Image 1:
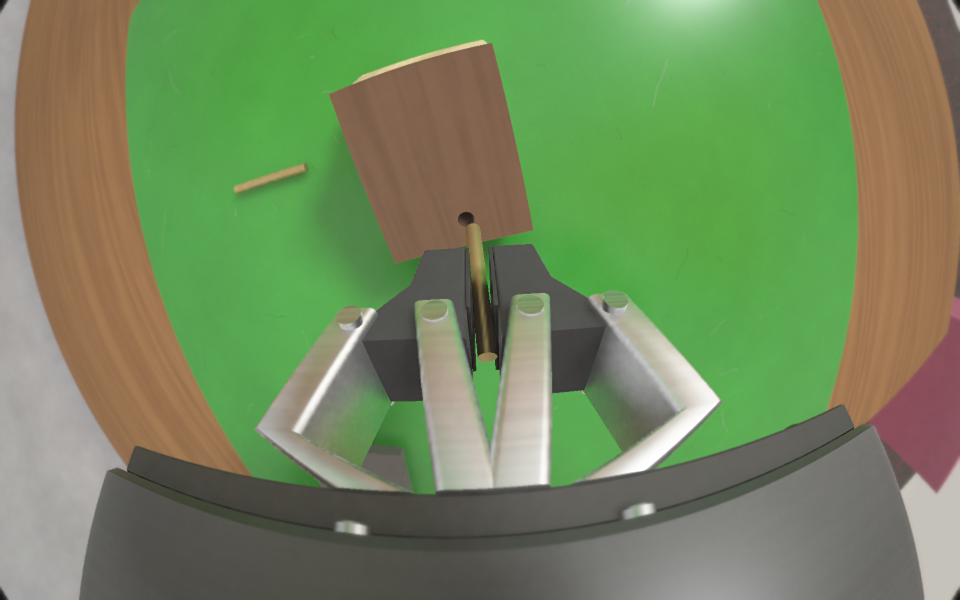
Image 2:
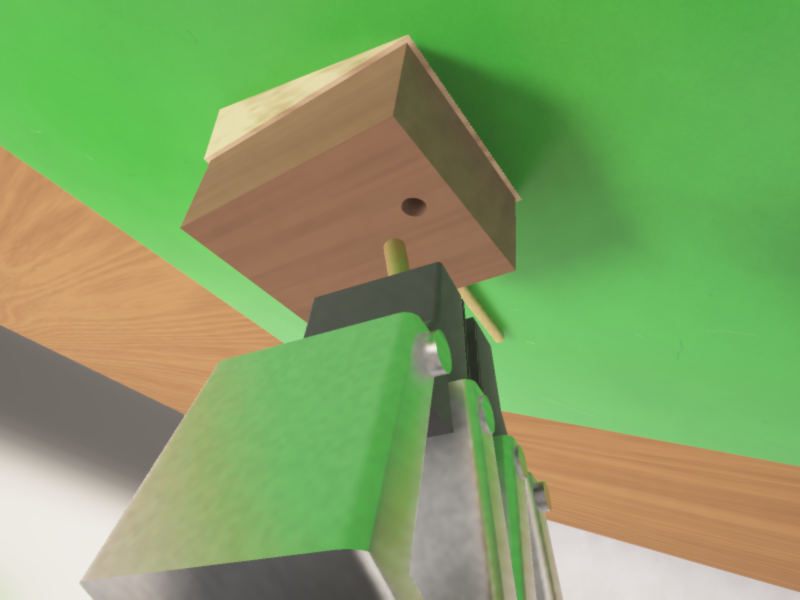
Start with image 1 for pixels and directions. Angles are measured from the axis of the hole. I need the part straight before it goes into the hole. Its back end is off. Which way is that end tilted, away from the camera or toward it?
Away from the camera.
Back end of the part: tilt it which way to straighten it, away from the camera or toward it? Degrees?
Toward the camera, 16°
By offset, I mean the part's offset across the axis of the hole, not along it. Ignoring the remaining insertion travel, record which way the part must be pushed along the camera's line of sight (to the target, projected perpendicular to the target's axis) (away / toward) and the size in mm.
Away, 2.0 mm
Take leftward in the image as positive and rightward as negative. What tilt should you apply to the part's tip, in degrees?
-3°
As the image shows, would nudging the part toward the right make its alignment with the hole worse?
Yes
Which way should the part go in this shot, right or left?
It should go left.
